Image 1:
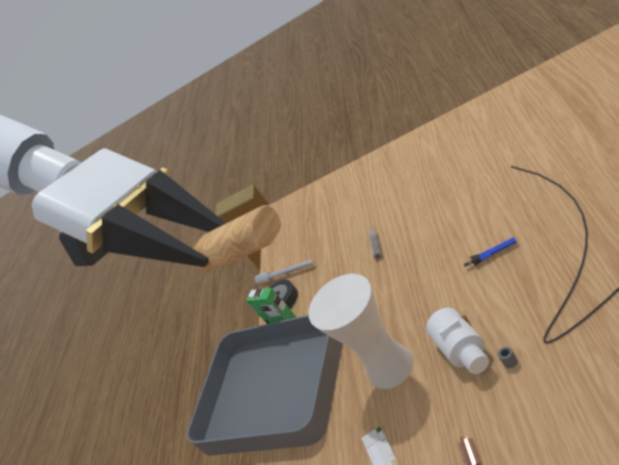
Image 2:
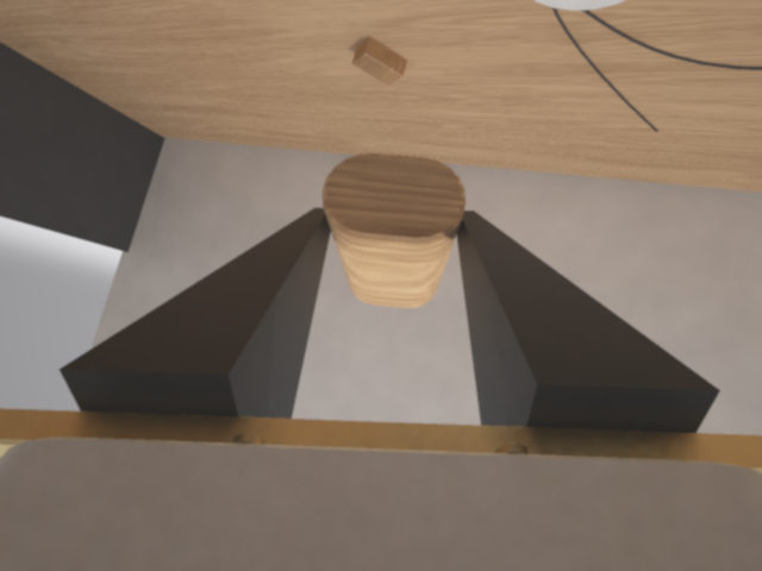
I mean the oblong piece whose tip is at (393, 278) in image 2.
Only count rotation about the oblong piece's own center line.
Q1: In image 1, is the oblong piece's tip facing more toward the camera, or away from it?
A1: Toward
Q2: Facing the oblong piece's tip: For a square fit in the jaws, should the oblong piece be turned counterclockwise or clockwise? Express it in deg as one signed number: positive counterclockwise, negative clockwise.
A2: -4
